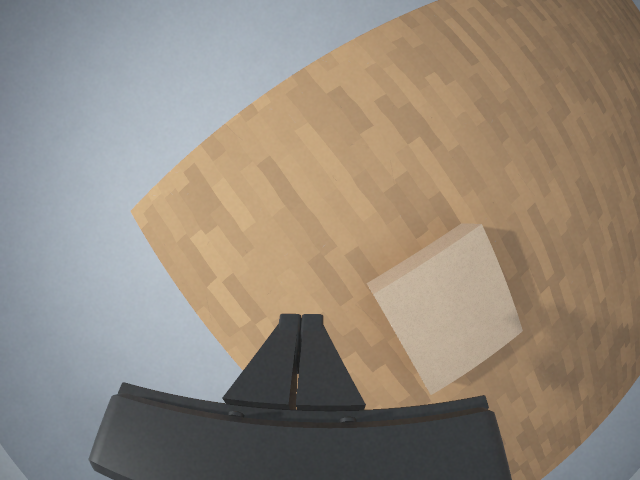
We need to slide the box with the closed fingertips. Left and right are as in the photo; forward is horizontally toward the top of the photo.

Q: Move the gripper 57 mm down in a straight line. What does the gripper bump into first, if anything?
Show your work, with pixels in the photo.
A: Path of the gripper's tip: [302, 322] to [309, 290]
Height above the table: 149 mm to 92 mm
Nothing is in the way.
Answer: Nothing
